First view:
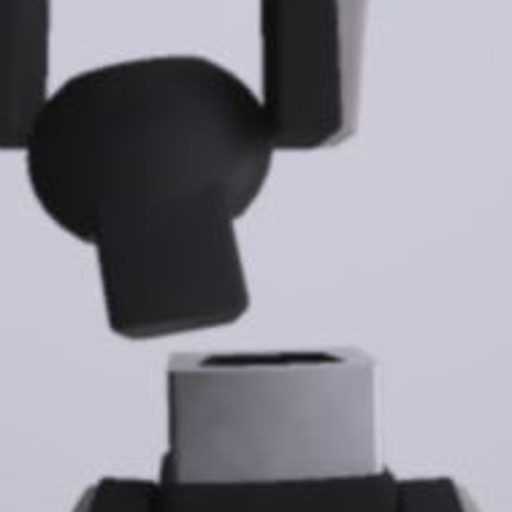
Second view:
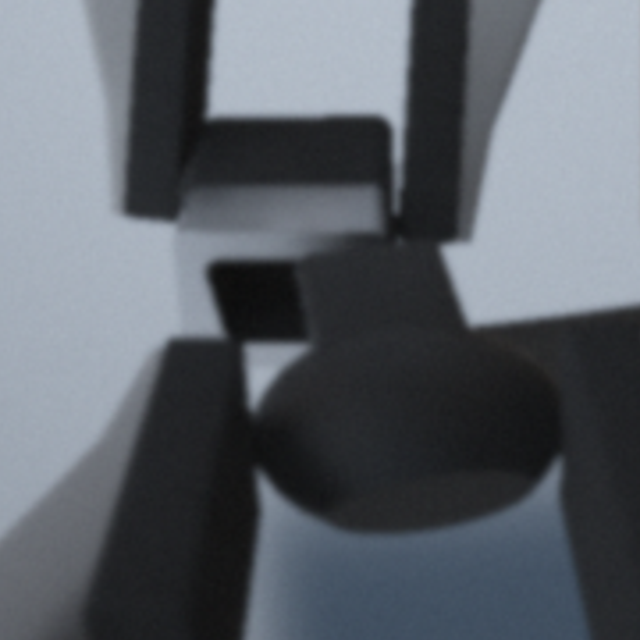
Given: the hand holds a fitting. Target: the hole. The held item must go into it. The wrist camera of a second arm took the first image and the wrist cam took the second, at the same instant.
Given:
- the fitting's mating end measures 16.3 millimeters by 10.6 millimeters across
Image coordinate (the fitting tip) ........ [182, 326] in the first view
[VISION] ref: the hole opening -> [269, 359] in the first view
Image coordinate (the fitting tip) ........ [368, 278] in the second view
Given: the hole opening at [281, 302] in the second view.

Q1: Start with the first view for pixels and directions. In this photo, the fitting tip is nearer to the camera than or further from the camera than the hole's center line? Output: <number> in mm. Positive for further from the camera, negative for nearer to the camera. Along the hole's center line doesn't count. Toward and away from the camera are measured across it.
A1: -6.1
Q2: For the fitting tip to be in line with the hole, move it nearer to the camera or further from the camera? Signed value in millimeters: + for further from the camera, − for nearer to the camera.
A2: 6.1
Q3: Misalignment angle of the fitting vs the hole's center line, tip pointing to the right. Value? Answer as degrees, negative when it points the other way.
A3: 10.3
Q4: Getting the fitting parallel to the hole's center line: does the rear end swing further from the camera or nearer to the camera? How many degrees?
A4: nearer, 14.3 degrees
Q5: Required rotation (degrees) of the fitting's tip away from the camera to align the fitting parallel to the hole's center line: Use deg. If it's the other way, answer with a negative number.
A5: 14.3
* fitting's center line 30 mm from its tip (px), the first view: [140, 97]
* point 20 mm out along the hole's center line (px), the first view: [265, 201]
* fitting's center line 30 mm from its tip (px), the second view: [425, 479]
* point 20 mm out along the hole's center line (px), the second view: [268, 392]
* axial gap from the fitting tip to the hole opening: 4.9 mm
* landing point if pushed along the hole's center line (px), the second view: [369, 259]
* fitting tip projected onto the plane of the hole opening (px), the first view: [183, 367]
